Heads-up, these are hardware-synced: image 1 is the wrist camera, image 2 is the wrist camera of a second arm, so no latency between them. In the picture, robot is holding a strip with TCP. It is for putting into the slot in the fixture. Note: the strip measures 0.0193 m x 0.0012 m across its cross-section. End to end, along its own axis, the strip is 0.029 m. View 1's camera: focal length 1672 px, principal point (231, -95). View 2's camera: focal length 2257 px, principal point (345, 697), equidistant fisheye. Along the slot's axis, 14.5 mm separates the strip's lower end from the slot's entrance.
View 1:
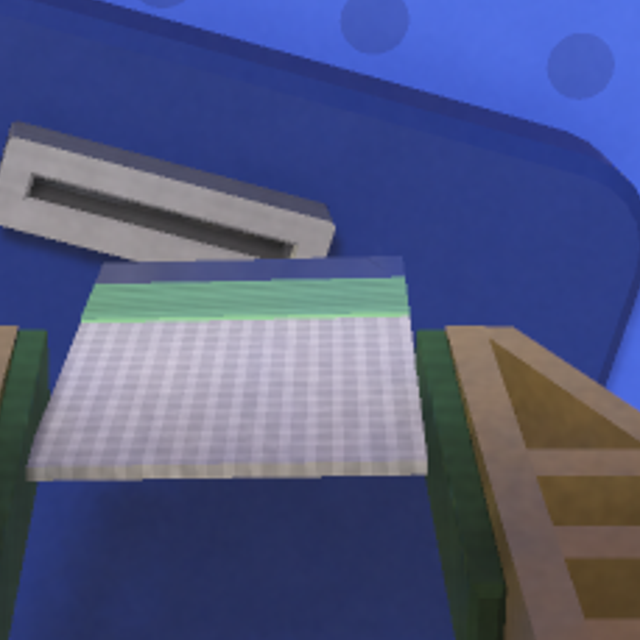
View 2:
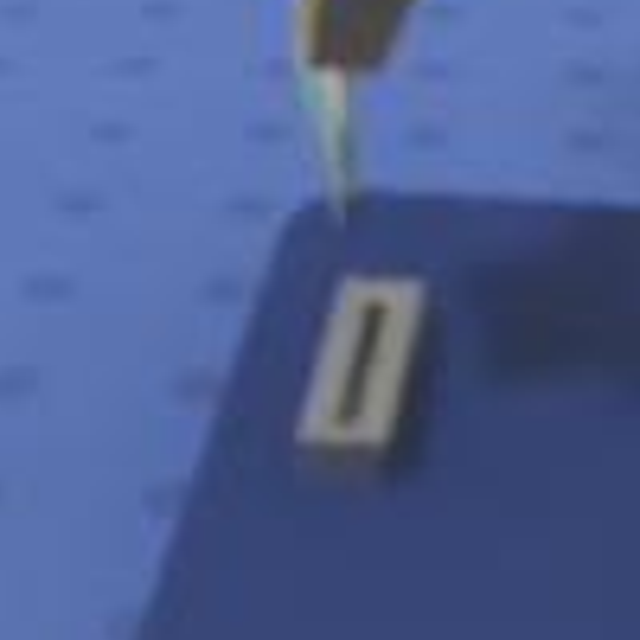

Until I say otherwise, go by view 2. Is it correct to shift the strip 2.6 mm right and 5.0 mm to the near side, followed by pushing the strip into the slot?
No. Tilt the strip's rear end 8° to the far side, pivoting on its leading end. Turn it 20° clockwise, as seen from its rear end. Then make that move, and guide it straight in.
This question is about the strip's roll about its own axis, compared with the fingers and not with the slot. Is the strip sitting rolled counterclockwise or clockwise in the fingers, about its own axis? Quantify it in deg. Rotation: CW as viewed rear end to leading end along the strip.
counterclockwise, 3°
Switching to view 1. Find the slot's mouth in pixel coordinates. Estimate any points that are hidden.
(162, 222)
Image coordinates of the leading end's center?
(252, 268)
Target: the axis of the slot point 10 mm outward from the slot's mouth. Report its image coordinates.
(167, 272)
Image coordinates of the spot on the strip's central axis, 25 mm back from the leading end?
(228, 437)
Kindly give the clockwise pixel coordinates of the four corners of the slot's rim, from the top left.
(34, 177), (294, 246), (287, 266), (28, 198)
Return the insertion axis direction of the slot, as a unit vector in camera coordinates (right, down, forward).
[-0.07, -0.15, 0.99]
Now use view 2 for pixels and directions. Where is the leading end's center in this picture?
(326, 168)
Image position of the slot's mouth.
(363, 356)
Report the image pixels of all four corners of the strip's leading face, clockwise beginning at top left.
(296, 105), (310, 103), (358, 237), (343, 239)
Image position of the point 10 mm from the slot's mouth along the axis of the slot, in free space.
(361, 247)
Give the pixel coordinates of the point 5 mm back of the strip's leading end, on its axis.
(324, 116)
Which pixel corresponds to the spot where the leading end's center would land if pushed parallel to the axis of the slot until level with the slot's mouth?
(330, 325)
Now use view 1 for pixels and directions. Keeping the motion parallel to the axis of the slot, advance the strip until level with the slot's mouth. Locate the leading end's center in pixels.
(235, 196)
